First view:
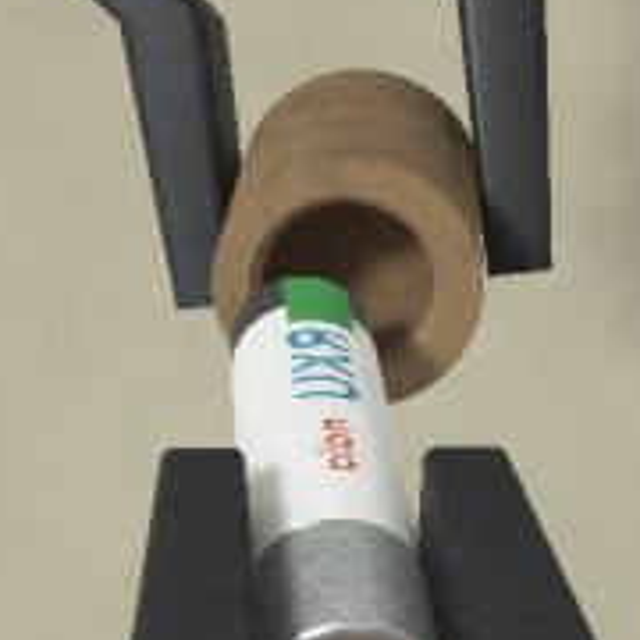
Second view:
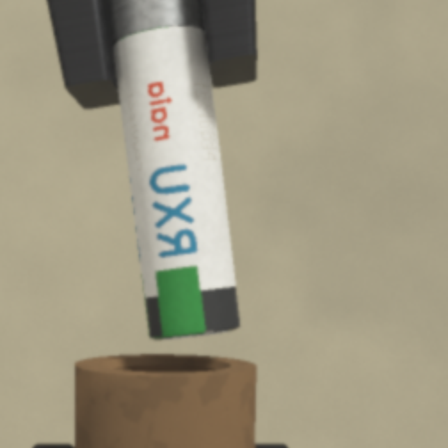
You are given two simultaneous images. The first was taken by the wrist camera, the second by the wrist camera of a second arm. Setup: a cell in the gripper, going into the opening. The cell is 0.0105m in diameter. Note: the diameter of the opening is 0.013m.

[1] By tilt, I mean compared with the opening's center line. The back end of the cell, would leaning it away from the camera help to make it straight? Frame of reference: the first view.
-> No

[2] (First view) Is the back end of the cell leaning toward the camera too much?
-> No

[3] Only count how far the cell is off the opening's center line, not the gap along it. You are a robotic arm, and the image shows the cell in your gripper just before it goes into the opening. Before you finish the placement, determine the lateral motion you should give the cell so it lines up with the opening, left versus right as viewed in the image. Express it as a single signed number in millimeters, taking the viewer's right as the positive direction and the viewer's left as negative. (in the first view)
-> +3 mm

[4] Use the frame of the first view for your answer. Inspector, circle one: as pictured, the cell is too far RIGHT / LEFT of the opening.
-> Left

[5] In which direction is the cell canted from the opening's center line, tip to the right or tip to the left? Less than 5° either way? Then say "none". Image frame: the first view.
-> left

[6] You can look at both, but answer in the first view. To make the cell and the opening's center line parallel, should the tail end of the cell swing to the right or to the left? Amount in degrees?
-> left, 8°

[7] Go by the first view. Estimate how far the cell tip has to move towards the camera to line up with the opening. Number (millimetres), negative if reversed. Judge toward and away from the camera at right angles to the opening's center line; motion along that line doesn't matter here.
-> 3
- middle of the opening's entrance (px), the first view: (346, 287)
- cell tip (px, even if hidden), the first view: (300, 338)
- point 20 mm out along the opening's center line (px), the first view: (331, 404)
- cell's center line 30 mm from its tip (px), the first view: (332, 562)
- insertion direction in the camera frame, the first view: [0.13, -0.38, 0.92]
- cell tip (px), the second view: (194, 334)
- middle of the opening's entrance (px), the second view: (164, 364)
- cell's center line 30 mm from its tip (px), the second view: (162, 71)
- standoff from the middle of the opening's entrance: 3 mm
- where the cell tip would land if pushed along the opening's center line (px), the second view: (194, 361)
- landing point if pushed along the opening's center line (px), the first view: (303, 322)

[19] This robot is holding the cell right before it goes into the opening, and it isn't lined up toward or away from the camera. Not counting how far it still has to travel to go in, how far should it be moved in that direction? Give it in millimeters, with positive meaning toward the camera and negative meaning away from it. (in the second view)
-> +3 mm

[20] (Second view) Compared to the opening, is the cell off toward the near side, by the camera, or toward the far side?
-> Toward the far side, 3 mm.
